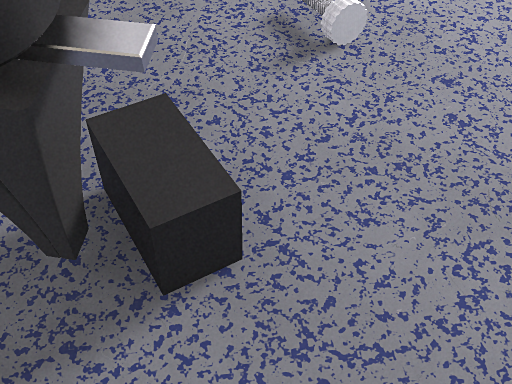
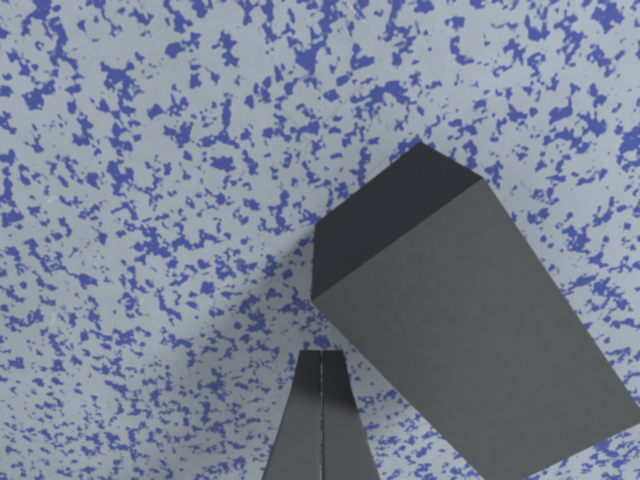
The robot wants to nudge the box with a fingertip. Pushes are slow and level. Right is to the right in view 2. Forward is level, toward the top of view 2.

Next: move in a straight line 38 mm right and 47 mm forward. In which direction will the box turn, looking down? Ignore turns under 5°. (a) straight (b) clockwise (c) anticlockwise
b

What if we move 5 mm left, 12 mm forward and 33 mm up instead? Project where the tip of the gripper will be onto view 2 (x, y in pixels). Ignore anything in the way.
(300, 423)
